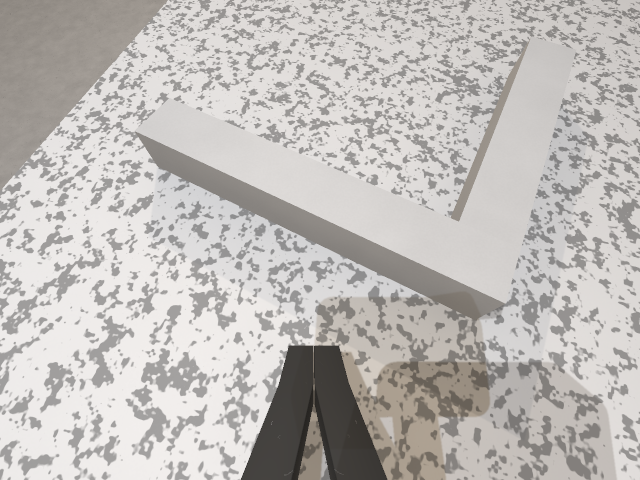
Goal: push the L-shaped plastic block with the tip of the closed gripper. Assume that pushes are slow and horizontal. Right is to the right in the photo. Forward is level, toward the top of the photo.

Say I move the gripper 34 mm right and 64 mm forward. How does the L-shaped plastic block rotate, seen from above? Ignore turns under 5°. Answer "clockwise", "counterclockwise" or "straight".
straight

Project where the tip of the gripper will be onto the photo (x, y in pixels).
(391, 203)

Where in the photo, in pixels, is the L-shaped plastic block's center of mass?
(407, 172)

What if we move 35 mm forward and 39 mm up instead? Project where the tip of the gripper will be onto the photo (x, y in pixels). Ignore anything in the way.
(314, 212)

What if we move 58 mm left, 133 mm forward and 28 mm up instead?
(189, 39)

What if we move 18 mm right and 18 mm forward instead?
(362, 305)
